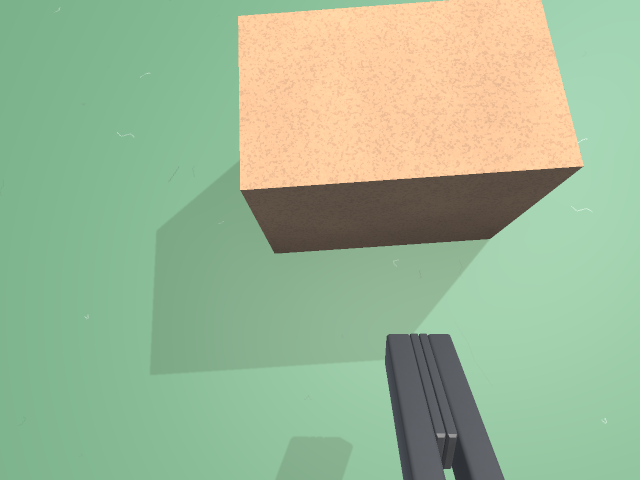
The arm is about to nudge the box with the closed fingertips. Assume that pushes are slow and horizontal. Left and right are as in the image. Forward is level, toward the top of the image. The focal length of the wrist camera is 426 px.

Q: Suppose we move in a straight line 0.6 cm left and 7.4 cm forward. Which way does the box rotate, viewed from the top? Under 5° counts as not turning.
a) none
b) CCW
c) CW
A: a

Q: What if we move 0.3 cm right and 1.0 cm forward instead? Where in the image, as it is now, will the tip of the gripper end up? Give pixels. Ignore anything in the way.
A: [424, 311]

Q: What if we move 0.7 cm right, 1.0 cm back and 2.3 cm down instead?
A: [426, 381]

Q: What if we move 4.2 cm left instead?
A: [269, 348]

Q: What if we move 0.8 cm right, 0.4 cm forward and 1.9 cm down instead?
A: [430, 336]

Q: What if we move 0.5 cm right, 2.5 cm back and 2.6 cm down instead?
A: [422, 430]

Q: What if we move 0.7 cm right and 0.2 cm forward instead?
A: [440, 341]
